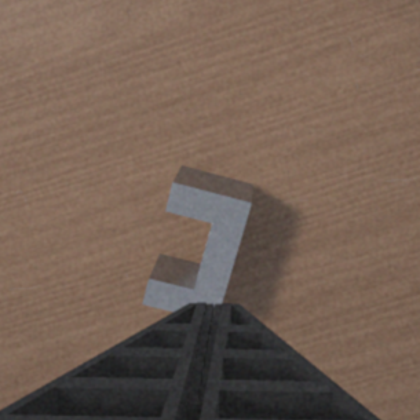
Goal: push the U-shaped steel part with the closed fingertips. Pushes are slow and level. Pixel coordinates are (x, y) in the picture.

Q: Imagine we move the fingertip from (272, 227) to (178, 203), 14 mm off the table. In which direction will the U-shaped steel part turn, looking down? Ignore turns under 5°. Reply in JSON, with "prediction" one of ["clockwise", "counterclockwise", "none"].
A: {"prediction": "counterclockwise"}
